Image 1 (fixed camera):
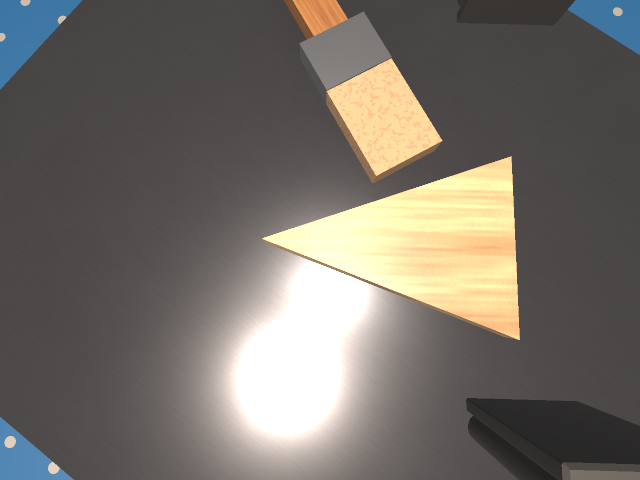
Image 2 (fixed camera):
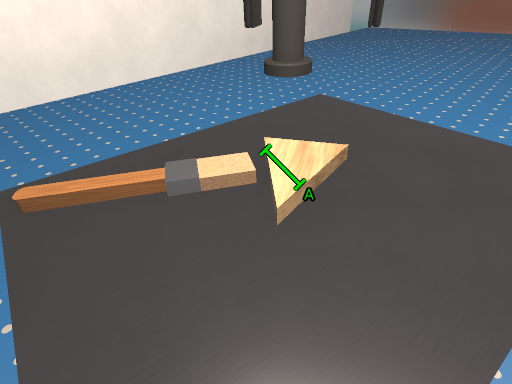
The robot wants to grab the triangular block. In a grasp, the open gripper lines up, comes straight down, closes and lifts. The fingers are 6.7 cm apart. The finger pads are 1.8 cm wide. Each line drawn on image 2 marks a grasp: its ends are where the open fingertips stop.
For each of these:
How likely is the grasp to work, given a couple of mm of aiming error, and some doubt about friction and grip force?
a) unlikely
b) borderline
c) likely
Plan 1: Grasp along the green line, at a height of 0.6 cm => a
